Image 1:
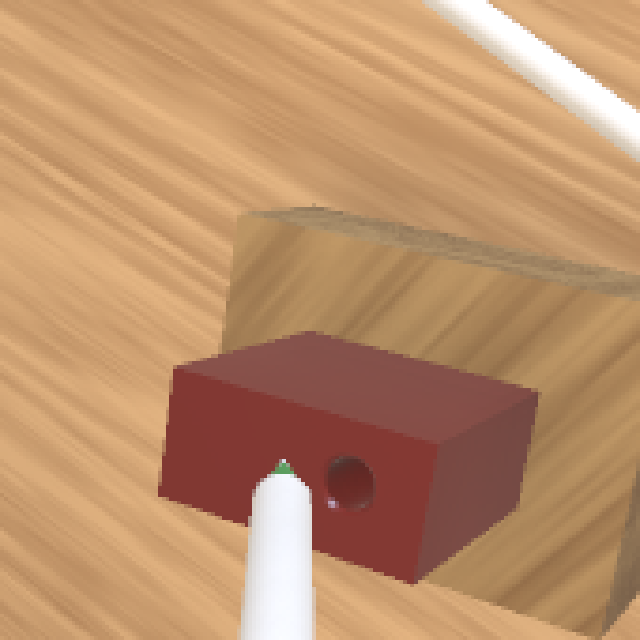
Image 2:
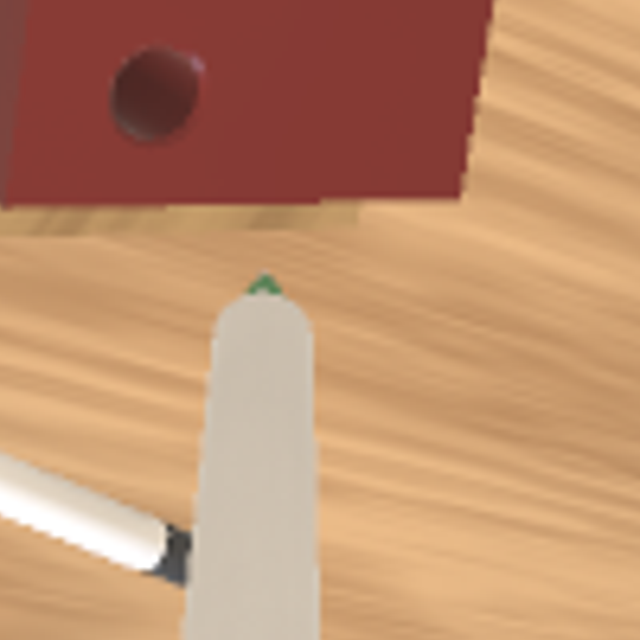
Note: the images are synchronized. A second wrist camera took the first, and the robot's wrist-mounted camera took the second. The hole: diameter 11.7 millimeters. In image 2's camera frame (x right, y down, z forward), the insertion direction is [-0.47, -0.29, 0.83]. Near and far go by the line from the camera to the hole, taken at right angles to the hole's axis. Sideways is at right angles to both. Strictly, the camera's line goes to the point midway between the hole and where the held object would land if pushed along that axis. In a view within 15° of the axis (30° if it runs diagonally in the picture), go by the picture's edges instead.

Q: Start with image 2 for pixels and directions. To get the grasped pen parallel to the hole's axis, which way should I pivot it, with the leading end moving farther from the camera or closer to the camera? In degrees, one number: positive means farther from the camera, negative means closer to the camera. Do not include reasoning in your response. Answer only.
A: -25

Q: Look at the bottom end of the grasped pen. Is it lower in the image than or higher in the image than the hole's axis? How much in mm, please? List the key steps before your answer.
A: Leading end at (265, 274), hole at (158, 95)
Gap along the axis ≈ 30.5 mm
Pushed straight in, it lands at (149, 189)
Its miss has a component of 82.4 px down in the image
Scale that way ≈ 8.22 px/mm
Offset = 82.4 / 8.22 = 10.0 mm
Answer: Lower, 10.0 mm

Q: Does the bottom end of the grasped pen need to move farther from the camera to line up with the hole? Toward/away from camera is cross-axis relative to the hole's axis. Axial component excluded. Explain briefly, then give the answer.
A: Image 2: leading end at (265, 274), hole at (158, 95)
Image 1: leading end at (283, 462), hole at (348, 484)
Let g be the gap along the axis, d the offset away from image 2's camera, and s the offset downward in image 2
s ≈ 10.0 mm
In image 2 it looks 20.7 mm out along the axis: 0.51 g + 0.86 d - 0.03 s = 20.7
In image 1 it looks -9.3 mm across the axis (down is positive): -0.95 d - 0.32 s = -9.3
Solving: g = 30.3 mm, d = 6.4 mm
Answer: No
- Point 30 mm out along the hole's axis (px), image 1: (277, 520)
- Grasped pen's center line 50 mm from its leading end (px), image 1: (279, 568)
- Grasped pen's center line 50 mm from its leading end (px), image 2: (258, 451)
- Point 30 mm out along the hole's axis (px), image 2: (275, 170)
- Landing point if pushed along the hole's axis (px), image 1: (355, 430)

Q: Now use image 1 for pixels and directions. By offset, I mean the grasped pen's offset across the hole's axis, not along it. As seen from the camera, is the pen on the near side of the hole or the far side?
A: near

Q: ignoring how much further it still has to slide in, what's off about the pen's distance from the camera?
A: it's too close
